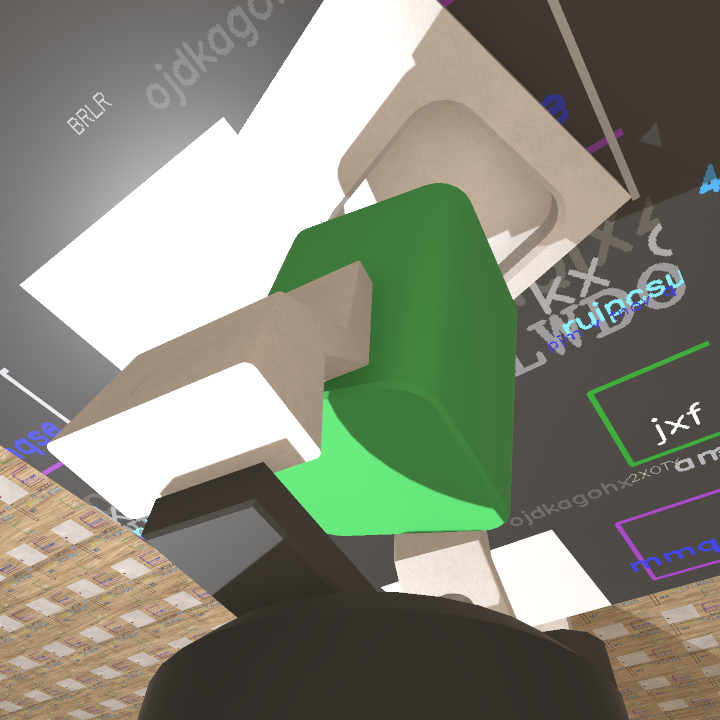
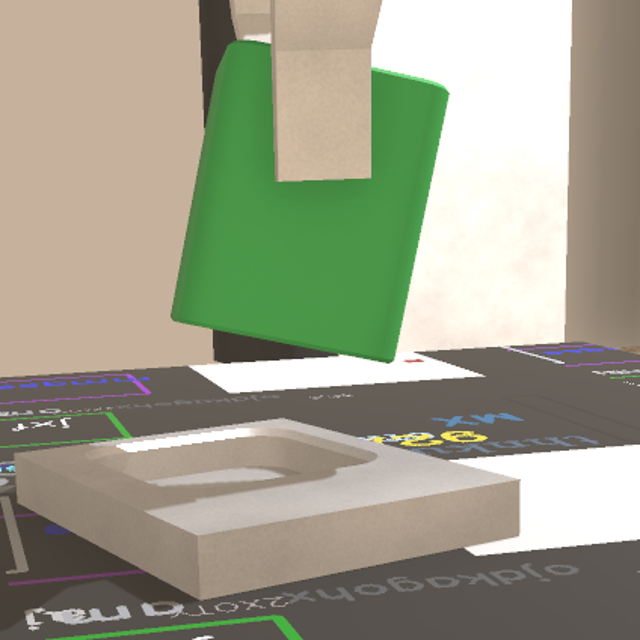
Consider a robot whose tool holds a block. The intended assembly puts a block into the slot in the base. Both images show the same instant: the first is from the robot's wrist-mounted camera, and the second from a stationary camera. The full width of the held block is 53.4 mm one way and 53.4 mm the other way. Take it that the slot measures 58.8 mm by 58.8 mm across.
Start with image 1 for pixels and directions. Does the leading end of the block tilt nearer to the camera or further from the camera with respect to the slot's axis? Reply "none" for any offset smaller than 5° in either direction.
Nearer
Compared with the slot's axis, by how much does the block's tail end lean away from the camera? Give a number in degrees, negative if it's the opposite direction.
9
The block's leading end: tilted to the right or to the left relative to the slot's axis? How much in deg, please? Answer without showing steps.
Right, 11°
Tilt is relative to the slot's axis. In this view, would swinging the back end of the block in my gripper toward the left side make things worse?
Yes
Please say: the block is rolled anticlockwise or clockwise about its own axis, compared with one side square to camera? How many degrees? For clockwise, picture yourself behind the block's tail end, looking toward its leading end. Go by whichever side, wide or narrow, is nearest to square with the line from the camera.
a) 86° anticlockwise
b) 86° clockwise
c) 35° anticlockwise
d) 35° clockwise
c
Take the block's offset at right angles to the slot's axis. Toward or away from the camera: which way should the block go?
Toward the camera
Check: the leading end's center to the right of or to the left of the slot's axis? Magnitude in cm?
Left, 1.3 cm
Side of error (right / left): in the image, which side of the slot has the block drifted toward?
Left
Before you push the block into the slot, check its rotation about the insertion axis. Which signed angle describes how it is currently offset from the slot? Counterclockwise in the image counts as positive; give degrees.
-24°
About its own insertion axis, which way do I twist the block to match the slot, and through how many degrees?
Counterclockwise, through 24 degrees.
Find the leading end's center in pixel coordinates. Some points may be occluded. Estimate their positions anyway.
[406, 280]
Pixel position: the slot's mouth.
[443, 227]
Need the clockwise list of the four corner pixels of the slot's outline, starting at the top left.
[439, 90], [574, 215], [446, 331], [318, 238]
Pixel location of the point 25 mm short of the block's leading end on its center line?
[391, 341]
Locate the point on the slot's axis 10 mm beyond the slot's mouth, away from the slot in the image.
[445, 240]
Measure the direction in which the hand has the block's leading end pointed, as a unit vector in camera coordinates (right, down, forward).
[0.21, -0.73, 0.65]
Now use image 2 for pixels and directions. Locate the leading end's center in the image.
[276, 341]
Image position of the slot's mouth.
[228, 454]
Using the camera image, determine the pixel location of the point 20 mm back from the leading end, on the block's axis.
[291, 263]
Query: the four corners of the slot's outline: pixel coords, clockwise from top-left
[79, 451], [269, 426], [387, 458], [178, 490]
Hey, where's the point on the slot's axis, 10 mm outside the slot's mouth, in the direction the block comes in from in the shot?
[227, 416]
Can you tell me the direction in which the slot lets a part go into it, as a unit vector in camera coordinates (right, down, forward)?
[0.03, 0.97, 0.23]
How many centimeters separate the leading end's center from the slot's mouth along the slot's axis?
2.9 cm
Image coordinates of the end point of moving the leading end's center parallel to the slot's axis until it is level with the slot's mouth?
[279, 454]
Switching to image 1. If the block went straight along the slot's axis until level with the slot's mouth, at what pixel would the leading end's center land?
[404, 236]
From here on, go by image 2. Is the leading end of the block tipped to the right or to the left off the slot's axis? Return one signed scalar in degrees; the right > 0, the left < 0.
-13
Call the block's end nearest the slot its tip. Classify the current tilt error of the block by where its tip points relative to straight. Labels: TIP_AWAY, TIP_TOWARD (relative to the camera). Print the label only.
TIP_TOWARD
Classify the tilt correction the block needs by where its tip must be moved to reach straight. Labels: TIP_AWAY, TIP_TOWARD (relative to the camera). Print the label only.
TIP_AWAY
